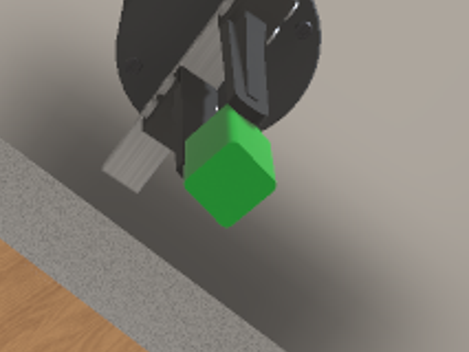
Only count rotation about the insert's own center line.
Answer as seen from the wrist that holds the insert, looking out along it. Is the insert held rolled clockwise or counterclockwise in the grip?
Counterclockwise
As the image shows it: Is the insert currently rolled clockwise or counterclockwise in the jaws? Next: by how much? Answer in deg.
12° clockwise
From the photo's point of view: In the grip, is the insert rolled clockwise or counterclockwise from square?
Clockwise
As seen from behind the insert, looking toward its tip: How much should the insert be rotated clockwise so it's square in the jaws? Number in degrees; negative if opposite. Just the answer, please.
12
